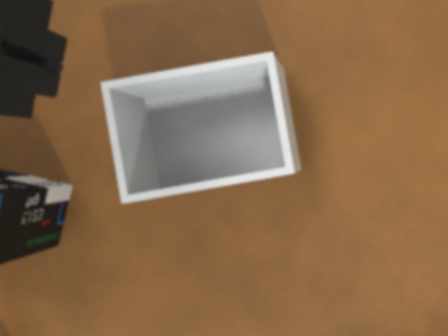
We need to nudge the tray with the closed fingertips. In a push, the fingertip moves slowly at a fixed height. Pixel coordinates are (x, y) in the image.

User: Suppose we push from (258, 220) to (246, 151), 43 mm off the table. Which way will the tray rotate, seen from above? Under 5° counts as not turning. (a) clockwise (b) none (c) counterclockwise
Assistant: c

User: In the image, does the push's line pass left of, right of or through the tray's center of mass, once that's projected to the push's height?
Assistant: Right of it

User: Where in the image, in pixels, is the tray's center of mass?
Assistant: (211, 130)
